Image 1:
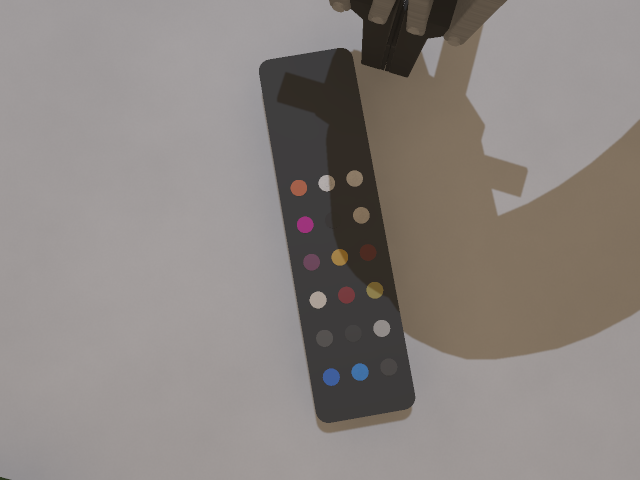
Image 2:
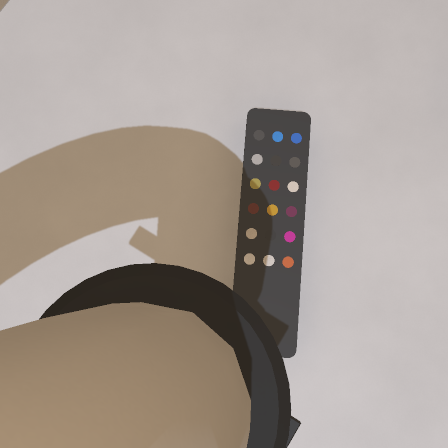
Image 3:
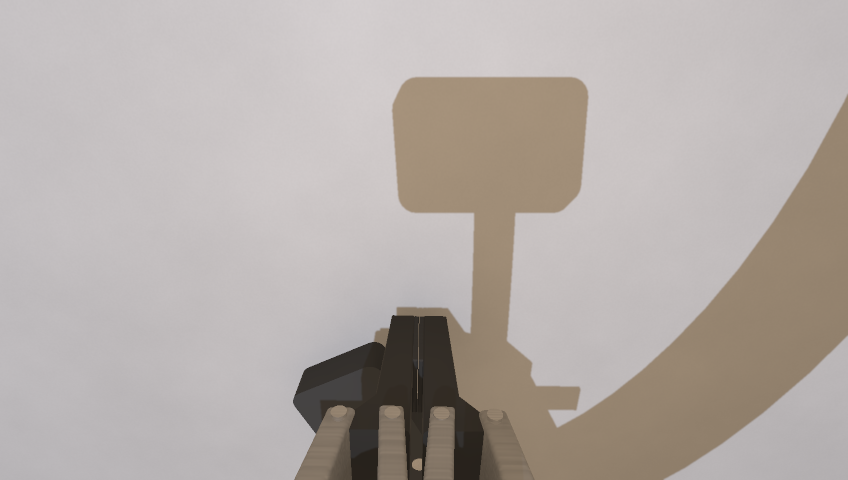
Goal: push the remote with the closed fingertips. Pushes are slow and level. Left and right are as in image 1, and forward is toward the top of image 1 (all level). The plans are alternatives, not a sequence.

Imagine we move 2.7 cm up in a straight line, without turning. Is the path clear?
Yes.

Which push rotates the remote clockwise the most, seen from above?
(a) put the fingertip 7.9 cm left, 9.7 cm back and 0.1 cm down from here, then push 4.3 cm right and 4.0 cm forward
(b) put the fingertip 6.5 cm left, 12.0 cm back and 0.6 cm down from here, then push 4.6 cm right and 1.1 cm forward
(a)

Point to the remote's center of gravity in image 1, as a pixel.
(334, 231)

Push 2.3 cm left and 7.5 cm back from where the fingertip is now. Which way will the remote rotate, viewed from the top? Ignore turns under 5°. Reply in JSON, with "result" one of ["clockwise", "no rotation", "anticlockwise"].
{"result": "anticlockwise"}

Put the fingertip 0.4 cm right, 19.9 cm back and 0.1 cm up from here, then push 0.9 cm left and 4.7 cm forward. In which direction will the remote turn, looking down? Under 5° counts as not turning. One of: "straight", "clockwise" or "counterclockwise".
straight

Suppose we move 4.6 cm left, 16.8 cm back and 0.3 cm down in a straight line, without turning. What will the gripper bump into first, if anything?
The remote

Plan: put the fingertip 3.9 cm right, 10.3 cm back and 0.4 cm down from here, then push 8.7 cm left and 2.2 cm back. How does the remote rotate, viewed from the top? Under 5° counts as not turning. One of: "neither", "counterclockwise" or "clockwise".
clockwise

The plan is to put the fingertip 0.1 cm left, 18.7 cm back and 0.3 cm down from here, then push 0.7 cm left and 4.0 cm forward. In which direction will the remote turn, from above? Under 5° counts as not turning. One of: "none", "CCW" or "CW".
none
